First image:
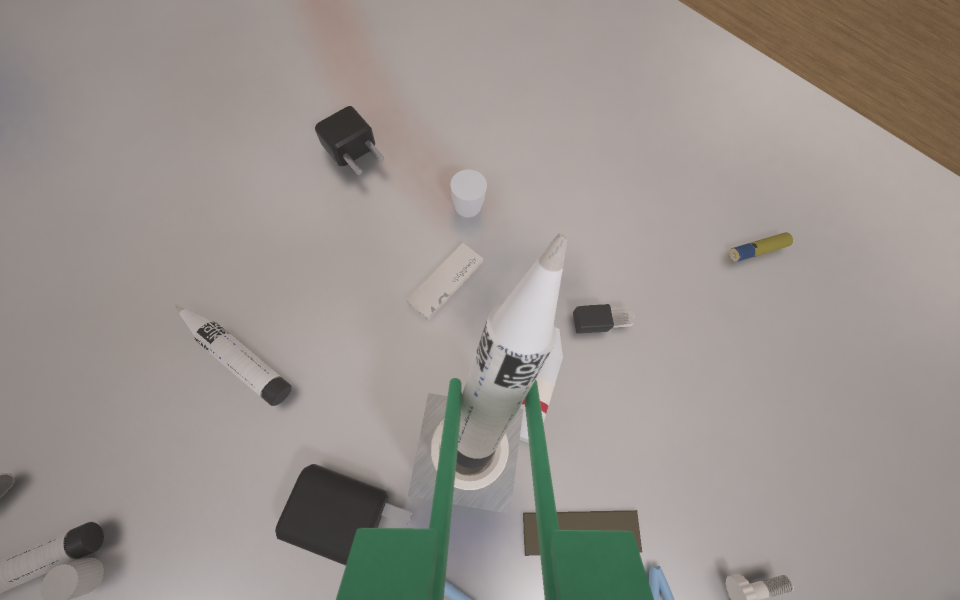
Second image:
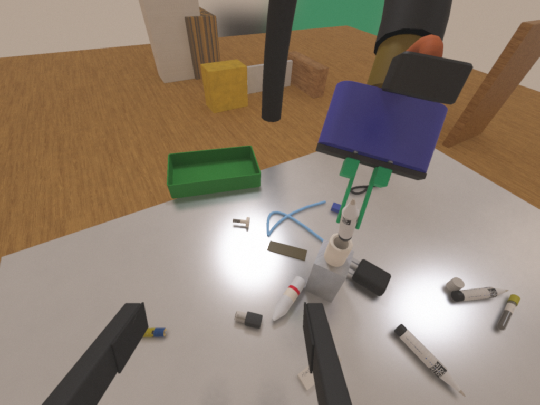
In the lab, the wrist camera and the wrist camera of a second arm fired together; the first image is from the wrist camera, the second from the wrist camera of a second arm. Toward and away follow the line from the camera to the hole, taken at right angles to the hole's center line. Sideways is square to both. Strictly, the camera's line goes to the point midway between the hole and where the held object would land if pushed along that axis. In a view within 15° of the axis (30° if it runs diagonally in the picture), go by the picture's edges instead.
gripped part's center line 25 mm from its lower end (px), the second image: (346, 227)
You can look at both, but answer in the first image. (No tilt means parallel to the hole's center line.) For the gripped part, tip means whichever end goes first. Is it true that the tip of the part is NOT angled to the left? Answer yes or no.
no
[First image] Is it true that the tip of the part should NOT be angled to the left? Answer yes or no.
yes
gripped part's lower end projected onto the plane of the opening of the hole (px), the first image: (469, 447)
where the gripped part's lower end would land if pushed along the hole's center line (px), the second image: (341, 242)
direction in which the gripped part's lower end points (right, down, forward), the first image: [-0.19, 0.63, 0.75]
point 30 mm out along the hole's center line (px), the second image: (348, 227)
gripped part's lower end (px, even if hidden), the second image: (345, 235)
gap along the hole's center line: 15.1 mm
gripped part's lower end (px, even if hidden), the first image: (470, 445)
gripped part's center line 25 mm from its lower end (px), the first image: (485, 410)
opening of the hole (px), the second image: (341, 242)
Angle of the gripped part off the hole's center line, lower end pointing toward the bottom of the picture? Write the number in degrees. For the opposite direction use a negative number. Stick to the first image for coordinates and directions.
19.6
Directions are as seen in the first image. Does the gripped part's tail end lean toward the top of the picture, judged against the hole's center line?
yes
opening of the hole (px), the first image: (469, 447)
